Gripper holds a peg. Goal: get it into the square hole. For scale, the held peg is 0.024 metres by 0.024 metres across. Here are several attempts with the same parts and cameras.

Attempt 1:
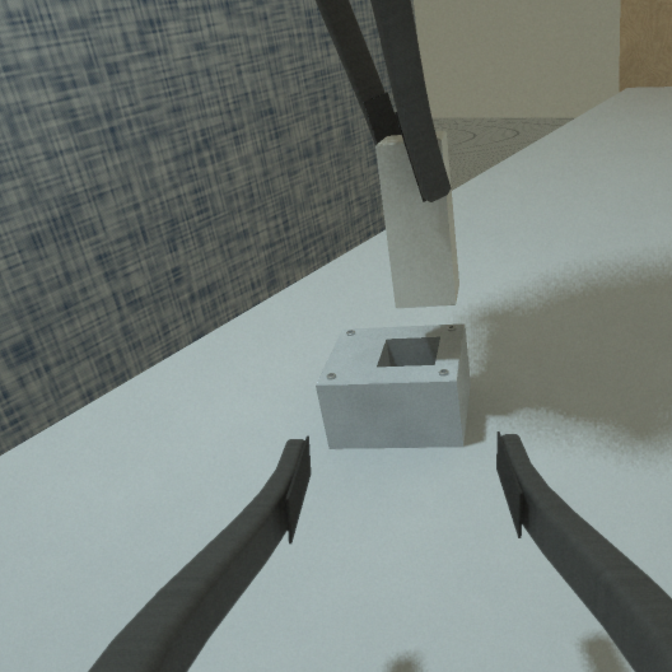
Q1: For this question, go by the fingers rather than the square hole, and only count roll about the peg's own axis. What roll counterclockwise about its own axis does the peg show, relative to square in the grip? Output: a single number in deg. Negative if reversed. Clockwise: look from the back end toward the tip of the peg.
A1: -29

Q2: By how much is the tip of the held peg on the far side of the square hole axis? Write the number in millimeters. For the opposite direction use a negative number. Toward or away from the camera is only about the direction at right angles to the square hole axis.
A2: -2
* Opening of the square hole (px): x=409, y=351
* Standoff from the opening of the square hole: 25 mm

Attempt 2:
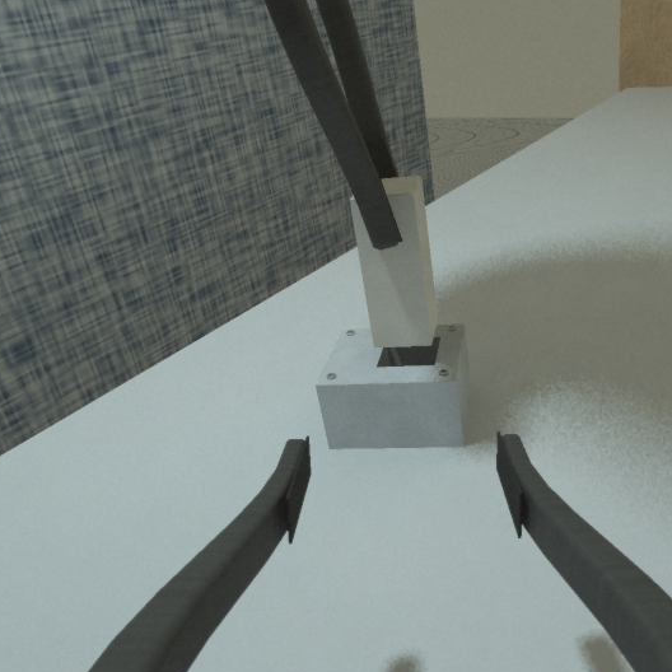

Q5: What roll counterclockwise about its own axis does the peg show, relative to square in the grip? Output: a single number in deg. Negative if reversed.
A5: 0

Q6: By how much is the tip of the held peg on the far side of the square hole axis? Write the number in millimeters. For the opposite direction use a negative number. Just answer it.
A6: 0
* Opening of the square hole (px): x=409, y=351
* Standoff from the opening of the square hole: 9 mm

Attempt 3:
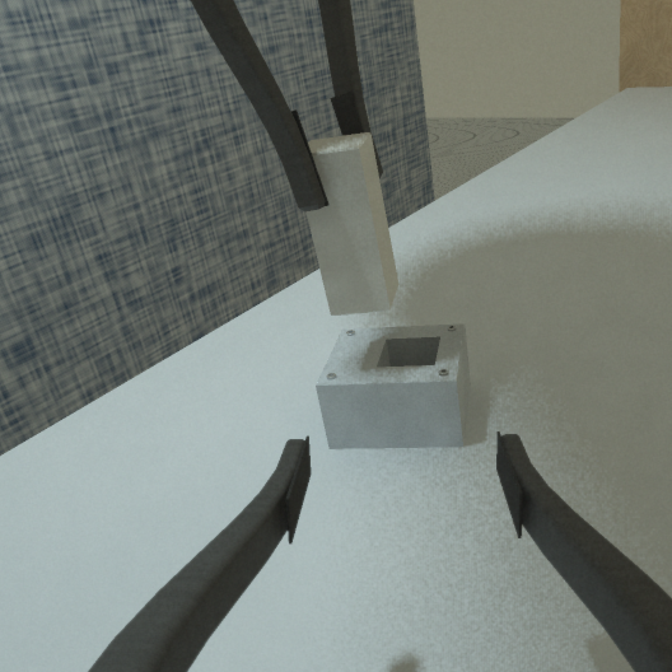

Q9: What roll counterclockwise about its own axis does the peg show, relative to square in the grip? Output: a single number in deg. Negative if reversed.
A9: 25

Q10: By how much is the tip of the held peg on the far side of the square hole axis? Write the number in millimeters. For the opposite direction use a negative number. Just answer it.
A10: -3
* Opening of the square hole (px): x=409, y=351
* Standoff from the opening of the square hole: 28 mm

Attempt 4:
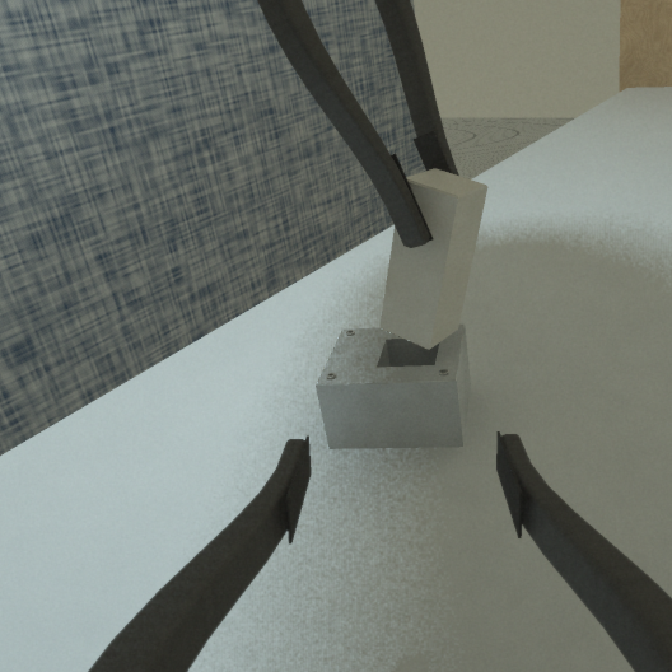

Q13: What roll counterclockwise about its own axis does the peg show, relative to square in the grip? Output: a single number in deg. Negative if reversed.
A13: -2

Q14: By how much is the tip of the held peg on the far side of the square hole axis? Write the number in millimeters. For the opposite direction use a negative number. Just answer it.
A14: -3
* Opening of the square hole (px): x=409, y=351
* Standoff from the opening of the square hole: 11 mm

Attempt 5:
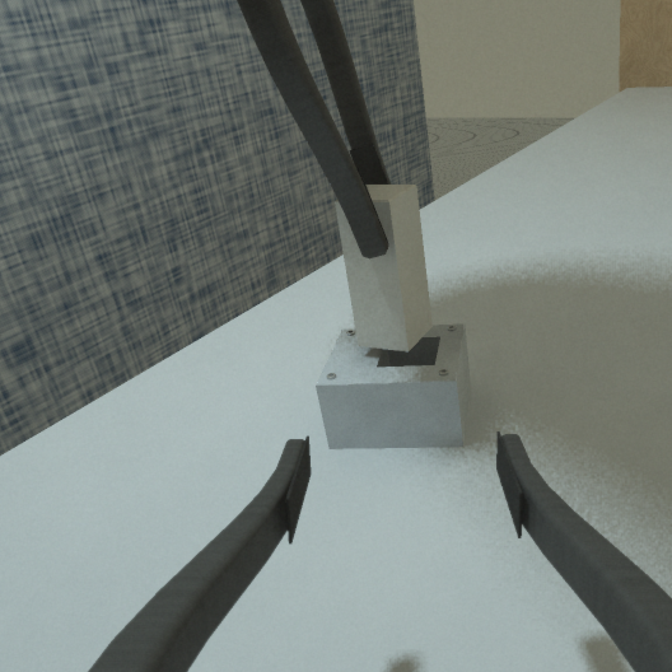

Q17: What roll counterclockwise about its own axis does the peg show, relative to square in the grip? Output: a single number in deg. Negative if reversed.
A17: -18

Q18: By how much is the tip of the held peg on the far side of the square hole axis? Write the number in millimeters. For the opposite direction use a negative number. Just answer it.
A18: 5
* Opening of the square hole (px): x=409, y=351
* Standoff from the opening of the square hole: 5 mm
